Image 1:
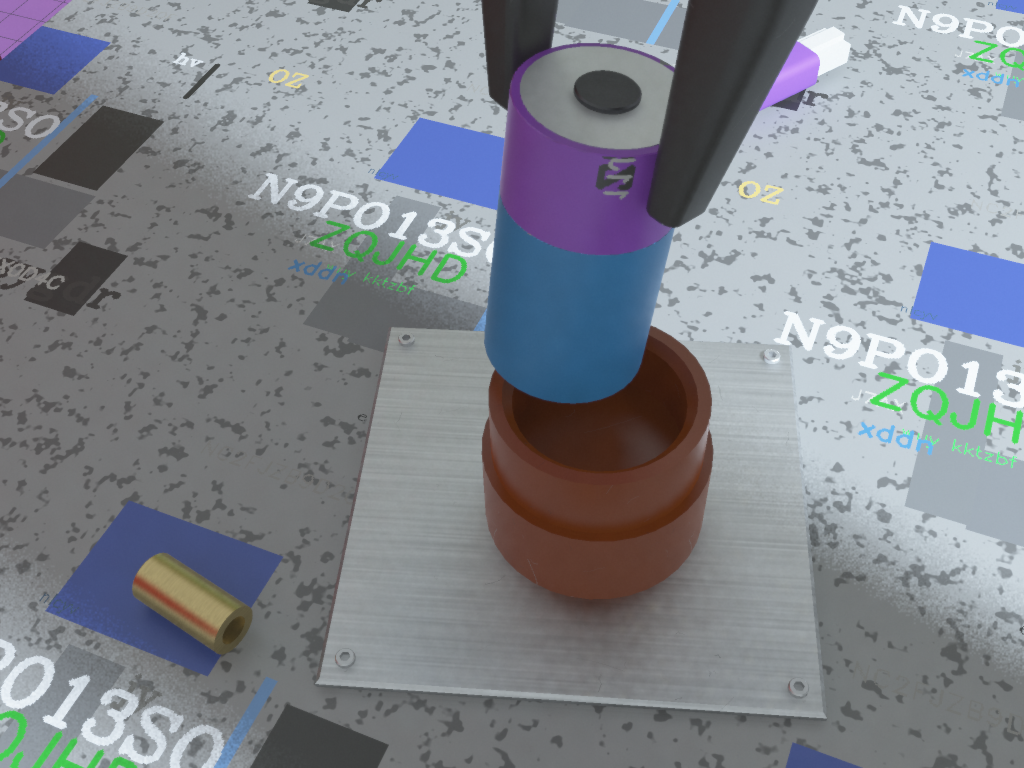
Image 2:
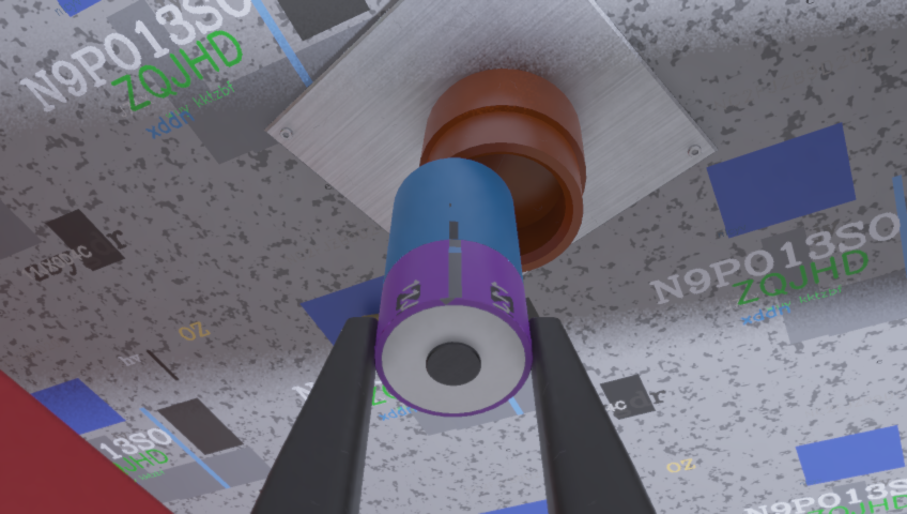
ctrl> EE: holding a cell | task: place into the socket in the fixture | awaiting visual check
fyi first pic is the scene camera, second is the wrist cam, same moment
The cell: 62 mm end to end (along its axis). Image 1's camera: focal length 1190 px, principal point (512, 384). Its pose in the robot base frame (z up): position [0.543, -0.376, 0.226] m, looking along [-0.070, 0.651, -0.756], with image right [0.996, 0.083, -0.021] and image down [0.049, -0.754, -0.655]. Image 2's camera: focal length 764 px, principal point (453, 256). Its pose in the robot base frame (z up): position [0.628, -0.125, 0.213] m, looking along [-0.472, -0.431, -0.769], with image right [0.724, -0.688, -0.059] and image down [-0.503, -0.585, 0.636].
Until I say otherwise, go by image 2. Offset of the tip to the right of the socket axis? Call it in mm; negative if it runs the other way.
-13
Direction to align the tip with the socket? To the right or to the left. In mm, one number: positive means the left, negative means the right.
-13
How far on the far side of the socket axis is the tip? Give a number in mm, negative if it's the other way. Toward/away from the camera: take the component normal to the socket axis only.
-2
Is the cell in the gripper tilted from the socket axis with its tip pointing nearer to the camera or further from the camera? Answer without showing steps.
further
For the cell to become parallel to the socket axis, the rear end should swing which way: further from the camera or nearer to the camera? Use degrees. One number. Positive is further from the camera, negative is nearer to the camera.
+5.6
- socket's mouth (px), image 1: (599, 394)
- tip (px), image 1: (563, 344)
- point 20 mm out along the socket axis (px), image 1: (603, 326)
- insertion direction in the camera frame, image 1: [0.02, 0.65, 0.76]
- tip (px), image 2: (453, 211)
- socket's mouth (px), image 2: (501, 213)
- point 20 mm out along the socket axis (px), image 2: (500, 259)
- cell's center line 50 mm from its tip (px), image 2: (453, 328)
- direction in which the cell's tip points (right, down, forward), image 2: [0.00, -0.56, 0.83]
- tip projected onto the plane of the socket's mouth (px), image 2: (454, 205)
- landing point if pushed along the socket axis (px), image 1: (563, 354)
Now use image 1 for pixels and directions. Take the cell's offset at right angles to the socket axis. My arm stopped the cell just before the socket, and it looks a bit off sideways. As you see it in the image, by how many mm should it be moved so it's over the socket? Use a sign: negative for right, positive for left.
-8 mm
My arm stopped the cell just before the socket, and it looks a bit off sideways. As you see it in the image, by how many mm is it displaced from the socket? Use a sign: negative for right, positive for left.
+8 mm
